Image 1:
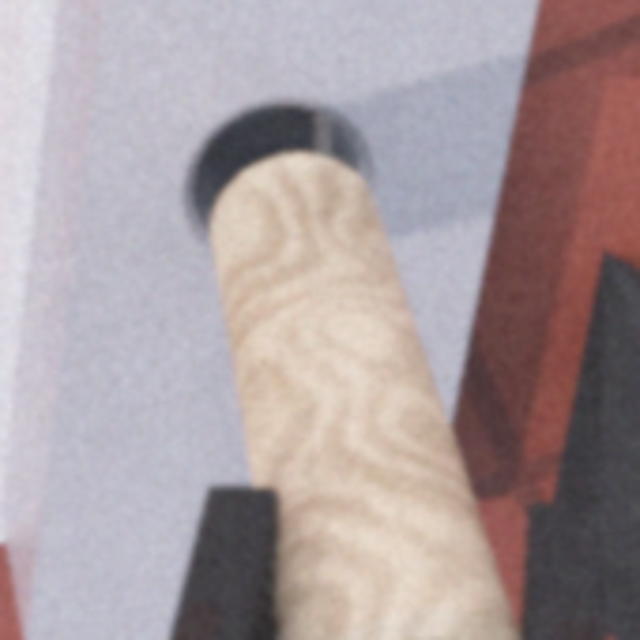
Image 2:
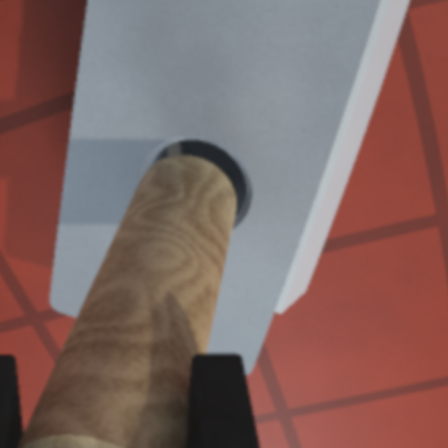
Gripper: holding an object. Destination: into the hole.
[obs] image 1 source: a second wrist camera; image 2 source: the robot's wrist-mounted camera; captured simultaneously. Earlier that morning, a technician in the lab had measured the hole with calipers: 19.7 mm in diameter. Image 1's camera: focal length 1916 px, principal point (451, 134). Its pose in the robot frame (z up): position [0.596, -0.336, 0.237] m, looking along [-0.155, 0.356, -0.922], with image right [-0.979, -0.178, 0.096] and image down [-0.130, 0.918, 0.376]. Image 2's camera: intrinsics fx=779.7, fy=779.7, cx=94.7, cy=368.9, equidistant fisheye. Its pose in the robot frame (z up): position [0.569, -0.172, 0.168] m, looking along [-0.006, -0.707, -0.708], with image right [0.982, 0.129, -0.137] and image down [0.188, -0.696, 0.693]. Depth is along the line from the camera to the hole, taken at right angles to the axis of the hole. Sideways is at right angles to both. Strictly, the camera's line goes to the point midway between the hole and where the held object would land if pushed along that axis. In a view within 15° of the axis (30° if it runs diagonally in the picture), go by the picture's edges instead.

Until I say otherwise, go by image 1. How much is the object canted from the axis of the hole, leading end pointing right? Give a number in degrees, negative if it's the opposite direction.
7

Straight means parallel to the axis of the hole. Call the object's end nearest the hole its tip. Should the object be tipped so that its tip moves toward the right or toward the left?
Its tip should move toward the left.

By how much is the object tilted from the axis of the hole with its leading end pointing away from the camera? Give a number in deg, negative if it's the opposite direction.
0

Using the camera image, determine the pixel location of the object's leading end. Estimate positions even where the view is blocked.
(293, 220)

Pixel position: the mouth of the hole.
(280, 187)

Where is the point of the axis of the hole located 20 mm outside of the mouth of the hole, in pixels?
(323, 267)

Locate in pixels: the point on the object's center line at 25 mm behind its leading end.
(324, 343)

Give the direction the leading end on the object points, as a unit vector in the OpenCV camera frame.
[-0.20, -0.46, 0.87]

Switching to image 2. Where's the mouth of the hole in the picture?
(195, 188)

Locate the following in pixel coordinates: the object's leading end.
(187, 197)

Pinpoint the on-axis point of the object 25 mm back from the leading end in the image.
(165, 264)

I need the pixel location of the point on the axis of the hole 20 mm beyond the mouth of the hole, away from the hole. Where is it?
(167, 240)

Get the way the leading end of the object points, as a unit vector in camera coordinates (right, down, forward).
[0.24, -0.61, 0.75]

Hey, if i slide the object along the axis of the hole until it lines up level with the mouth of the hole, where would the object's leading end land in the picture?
(195, 182)

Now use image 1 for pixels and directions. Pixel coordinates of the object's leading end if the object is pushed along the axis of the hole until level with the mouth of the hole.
(280, 197)
